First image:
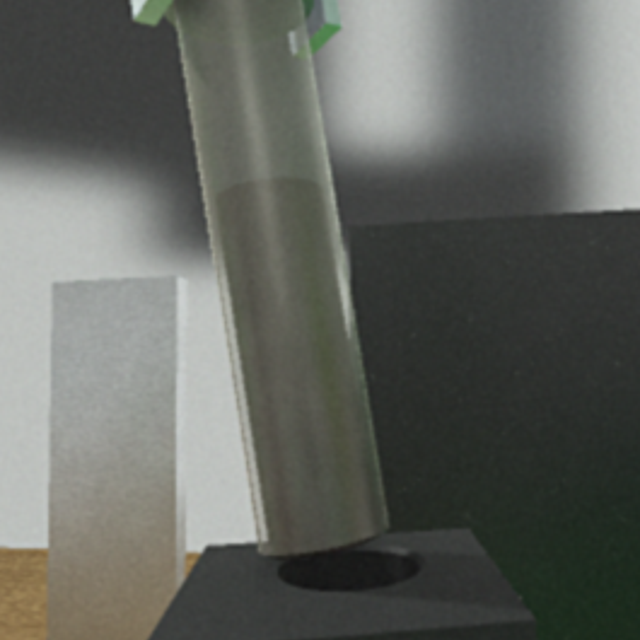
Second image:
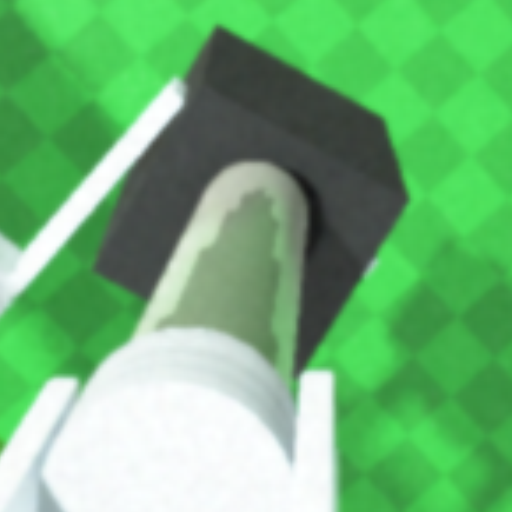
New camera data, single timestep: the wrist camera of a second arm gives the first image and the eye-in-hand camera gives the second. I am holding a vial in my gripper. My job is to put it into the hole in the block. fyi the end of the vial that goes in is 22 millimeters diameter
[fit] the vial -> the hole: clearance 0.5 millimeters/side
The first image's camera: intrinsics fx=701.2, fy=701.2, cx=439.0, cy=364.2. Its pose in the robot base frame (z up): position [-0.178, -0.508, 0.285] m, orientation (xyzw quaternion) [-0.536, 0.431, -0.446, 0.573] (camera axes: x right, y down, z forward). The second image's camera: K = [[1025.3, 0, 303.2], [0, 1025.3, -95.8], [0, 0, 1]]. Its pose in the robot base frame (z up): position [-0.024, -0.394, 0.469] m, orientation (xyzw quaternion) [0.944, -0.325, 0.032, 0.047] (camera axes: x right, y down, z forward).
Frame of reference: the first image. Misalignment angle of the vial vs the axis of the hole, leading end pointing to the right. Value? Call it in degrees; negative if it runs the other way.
8
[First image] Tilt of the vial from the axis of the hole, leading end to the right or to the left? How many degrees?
Right, 8°
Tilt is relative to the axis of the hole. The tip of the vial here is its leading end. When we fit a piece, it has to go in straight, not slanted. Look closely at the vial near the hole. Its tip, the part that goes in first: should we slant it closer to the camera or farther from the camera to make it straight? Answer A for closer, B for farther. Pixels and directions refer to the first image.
B
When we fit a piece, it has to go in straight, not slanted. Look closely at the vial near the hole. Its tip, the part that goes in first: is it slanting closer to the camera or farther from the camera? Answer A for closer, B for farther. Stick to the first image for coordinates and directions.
A
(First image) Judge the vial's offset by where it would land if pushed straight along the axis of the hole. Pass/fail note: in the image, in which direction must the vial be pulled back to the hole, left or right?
Right
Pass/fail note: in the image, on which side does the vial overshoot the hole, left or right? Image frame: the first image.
Left
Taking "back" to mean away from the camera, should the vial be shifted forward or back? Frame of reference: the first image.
forward
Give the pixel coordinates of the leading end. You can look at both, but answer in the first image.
(326, 543)
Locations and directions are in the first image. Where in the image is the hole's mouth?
(352, 565)
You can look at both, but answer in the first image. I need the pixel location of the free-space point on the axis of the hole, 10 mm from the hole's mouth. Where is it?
(350, 506)
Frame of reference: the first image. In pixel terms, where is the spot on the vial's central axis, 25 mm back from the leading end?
(302, 398)
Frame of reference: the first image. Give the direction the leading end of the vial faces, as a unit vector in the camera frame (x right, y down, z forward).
[0.17, 0.98, -0.05]
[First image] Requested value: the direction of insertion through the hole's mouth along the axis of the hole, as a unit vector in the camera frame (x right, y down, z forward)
[0.02, 1.00, 0.03]
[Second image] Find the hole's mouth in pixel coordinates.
(269, 220)
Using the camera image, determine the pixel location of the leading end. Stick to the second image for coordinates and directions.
(254, 214)
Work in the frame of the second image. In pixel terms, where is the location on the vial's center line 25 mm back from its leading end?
(243, 251)
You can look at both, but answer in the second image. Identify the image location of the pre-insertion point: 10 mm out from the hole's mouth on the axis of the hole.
(269, 242)
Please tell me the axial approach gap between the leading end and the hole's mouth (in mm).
3.7 mm
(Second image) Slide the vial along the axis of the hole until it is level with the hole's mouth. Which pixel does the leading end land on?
(254, 206)
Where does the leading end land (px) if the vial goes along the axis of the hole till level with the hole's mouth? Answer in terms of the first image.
(326, 565)
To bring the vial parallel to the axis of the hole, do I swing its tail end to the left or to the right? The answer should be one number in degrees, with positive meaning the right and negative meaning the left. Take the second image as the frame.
4
